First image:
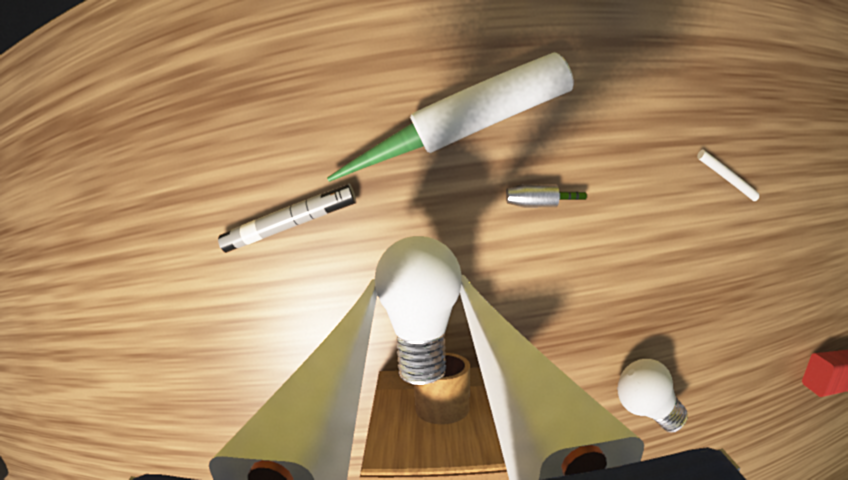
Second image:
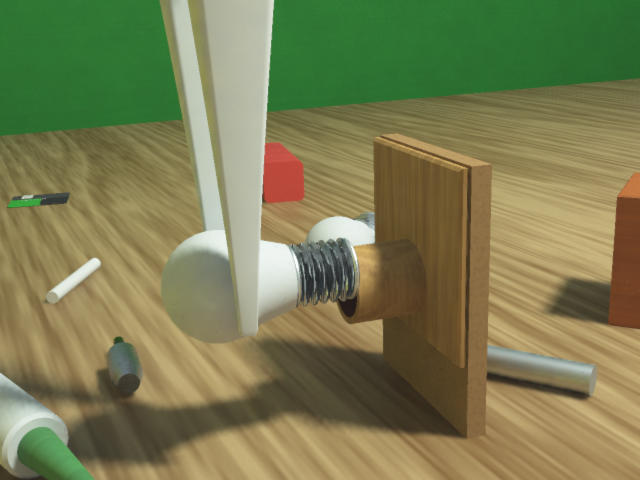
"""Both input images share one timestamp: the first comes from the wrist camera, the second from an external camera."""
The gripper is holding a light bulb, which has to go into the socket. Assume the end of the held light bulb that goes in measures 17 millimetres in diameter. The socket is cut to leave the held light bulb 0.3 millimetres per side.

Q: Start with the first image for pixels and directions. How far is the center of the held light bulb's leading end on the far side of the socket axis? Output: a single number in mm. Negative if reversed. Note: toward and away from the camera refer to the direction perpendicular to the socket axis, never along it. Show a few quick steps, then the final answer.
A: The first image: leading end at (422, 373), socket at (441, 365)
The second image: leading end at (349, 268), socket at (345, 285)
Let g be the gap along the axis, d the offset away from the first image's camera, and s the offset to the right in the first image
s ≈ -7.0 mm
In the first image it looks -2.5 mm out along the axis: 0.87 g + 0.49 d + 0.01 s = -2.5
In the second image it looks -4.5 mm across the axis (down is positive): 0.94 d - 0.35 s = -4.5
Solving: g = 1.4 mm, d = -7.4 mm
Answer: -7.4

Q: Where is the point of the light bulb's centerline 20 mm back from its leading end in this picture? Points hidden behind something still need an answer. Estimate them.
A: (420, 322)

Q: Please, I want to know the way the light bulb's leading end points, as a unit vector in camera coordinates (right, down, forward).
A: [0.04, 0.97, 0.24]

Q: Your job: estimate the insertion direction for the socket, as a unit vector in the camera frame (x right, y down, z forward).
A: [0.04, 0.97, 0.24]

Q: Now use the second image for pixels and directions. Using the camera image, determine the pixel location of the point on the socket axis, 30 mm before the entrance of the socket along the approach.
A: (239, 301)

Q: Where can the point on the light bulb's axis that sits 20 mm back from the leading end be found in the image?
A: (276, 278)

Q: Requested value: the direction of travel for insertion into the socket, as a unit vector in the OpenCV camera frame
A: [0.94, -0.12, 0.31]

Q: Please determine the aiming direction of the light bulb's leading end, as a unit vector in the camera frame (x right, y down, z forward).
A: [0.94, -0.12, 0.31]

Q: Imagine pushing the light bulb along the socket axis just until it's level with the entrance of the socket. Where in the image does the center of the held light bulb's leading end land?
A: (353, 267)

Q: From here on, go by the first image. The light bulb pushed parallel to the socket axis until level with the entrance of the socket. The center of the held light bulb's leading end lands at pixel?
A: (422, 376)
